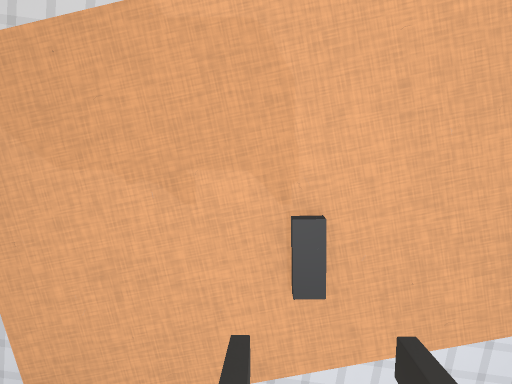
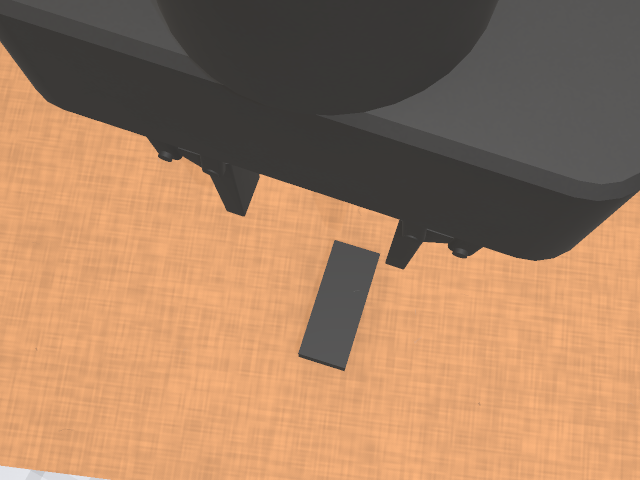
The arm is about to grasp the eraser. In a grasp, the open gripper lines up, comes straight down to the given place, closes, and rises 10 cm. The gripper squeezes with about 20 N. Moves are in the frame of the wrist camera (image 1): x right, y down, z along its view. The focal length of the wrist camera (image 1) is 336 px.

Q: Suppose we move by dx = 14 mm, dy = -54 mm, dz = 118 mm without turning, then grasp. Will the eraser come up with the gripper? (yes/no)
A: no
